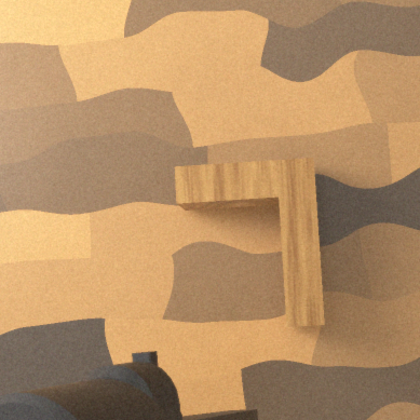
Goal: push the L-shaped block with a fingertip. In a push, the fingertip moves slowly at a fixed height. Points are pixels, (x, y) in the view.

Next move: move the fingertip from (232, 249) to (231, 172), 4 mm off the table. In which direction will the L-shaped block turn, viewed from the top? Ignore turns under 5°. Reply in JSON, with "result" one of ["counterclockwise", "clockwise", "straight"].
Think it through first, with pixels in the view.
In the view, it goes mostly up.
The center of mass is at (273, 221).
The push's line passes left of the center of mass.
Pushing up, left of the center of mass, turns it clockwise.
Answer: {"result": "clockwise"}
